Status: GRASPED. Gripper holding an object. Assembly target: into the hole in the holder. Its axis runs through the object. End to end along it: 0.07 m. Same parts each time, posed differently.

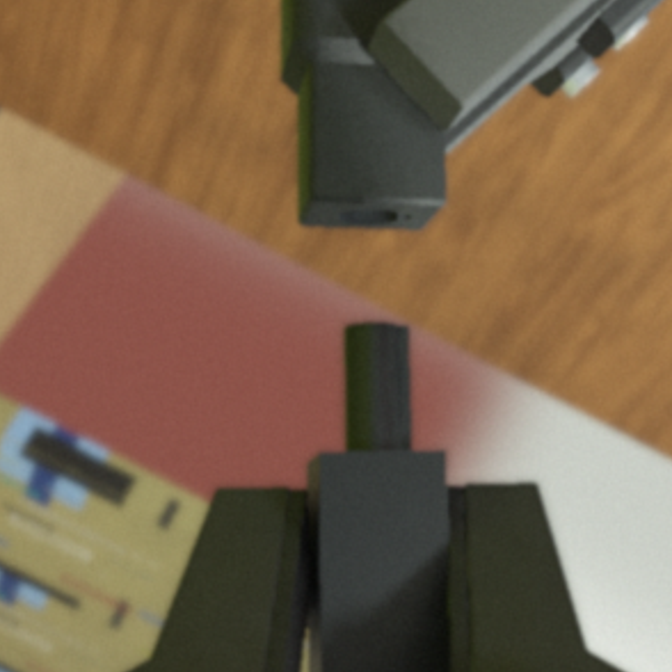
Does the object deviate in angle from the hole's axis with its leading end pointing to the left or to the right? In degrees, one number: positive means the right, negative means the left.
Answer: -1

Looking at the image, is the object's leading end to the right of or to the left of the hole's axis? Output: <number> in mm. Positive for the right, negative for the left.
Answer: 0

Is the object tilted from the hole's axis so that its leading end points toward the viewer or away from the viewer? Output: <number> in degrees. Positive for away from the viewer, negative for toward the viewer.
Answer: 1
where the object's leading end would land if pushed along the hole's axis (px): [370, 222]

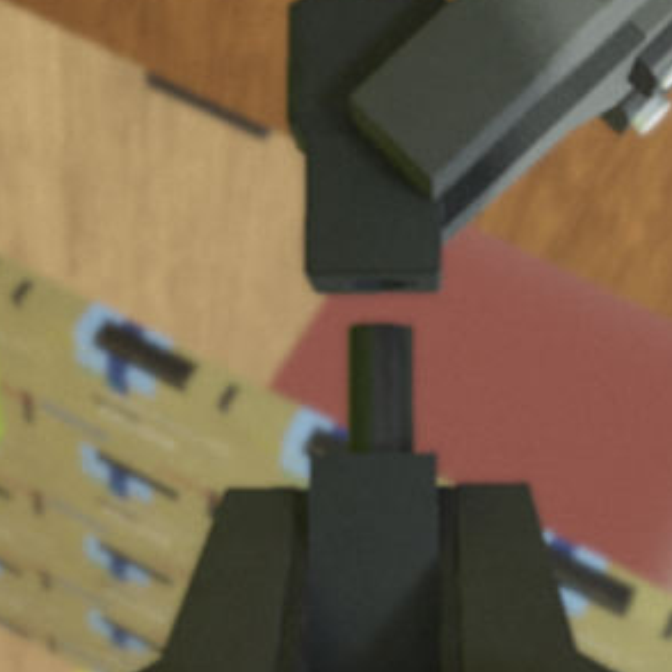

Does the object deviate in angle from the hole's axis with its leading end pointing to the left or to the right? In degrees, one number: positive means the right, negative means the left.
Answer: 0

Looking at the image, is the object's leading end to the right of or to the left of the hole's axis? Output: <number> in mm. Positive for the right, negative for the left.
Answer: 0

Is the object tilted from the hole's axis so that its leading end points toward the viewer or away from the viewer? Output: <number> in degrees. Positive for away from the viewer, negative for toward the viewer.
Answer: 0
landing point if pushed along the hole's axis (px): [375, 284]

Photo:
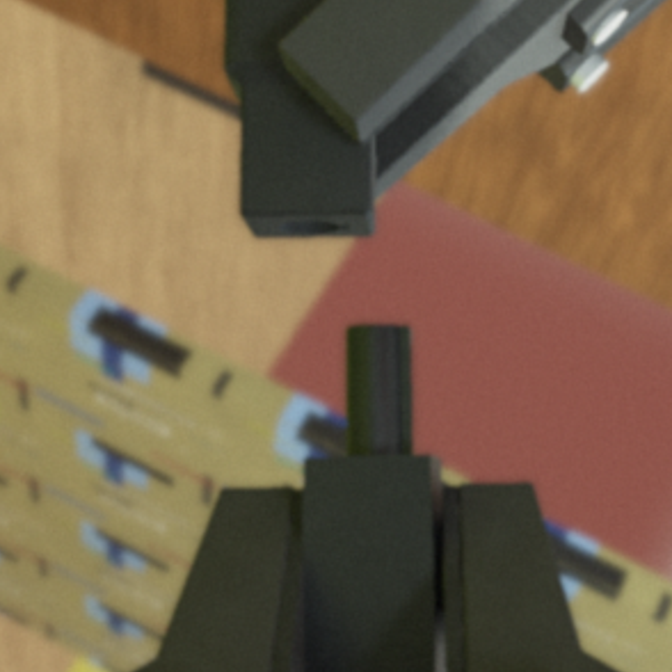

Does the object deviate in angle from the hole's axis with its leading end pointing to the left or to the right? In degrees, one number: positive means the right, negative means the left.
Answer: 0

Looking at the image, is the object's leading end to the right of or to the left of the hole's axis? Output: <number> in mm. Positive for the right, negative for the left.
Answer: 5

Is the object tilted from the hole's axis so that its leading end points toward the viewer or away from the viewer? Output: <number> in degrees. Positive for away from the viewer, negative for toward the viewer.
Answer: -1
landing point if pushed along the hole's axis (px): [372, 214]

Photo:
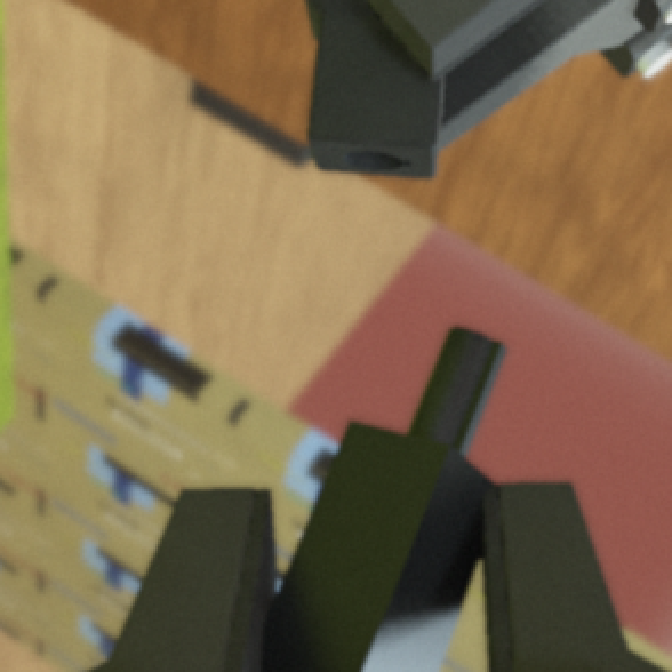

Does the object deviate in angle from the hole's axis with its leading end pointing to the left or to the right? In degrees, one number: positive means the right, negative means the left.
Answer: 17

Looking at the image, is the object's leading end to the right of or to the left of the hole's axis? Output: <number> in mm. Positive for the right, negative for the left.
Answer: 10

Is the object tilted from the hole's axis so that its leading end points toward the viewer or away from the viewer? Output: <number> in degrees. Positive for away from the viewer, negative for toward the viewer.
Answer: 6
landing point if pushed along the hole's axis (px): [486, 165]

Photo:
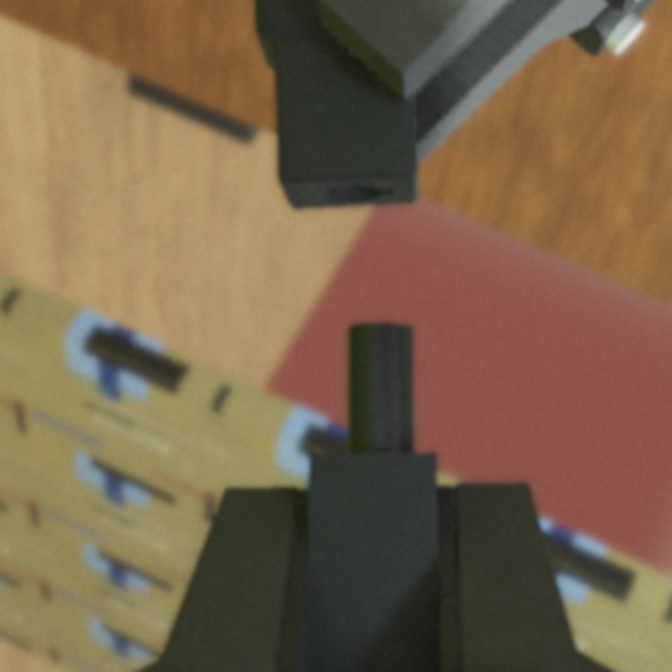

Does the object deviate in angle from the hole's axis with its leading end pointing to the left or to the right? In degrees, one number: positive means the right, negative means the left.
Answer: 2

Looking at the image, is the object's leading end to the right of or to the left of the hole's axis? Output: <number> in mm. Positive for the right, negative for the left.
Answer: 2

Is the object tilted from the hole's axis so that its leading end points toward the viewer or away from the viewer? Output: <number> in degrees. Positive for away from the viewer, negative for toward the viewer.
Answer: 0
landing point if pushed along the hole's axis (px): [370, 201]

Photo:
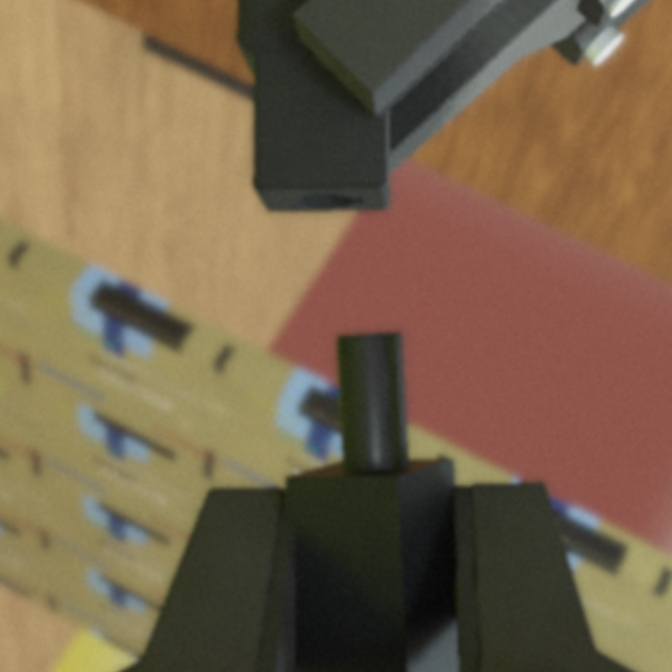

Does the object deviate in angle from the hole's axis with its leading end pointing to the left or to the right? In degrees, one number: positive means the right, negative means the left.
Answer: -3

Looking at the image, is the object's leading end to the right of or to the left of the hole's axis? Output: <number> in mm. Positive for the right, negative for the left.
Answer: 3

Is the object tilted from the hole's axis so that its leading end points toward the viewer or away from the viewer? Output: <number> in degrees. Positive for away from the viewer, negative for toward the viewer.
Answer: -9
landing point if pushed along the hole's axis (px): [364, 187]

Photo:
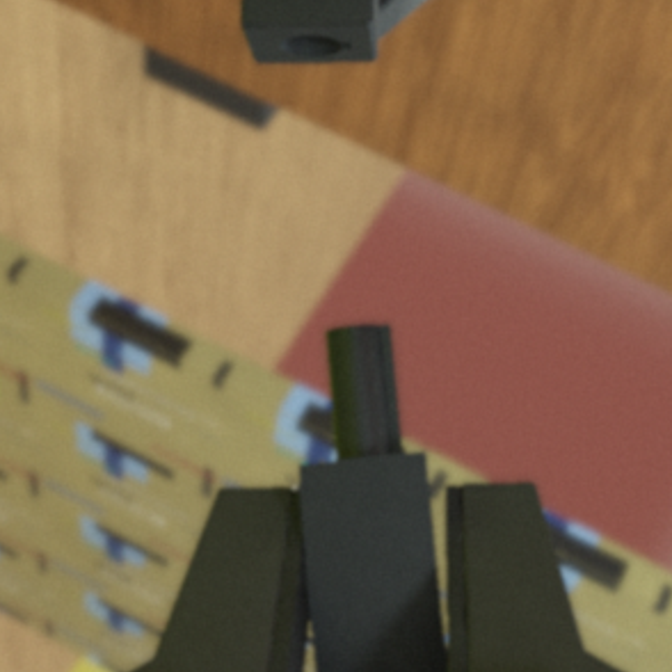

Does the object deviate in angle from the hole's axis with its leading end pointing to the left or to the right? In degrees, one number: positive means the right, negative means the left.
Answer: -5

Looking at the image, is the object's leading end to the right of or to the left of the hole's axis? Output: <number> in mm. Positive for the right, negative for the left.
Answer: 4

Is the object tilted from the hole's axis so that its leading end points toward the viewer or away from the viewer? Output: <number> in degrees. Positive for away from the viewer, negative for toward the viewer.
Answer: -2
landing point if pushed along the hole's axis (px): [352, 45]

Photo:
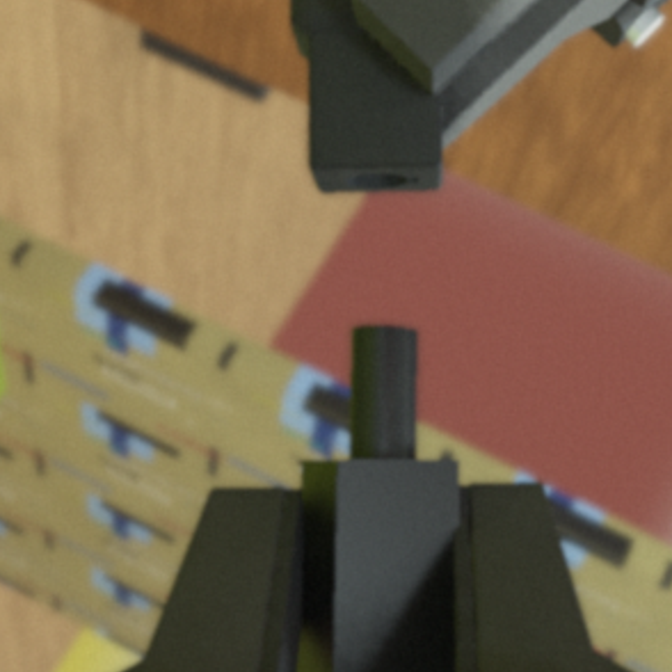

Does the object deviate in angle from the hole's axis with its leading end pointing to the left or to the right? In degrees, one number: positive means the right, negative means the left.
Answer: 2

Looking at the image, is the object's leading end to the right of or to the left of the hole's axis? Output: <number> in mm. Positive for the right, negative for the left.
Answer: 0

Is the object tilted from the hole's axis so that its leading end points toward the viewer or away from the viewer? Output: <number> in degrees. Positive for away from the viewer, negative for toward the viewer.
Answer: -1
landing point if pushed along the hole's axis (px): [377, 174]
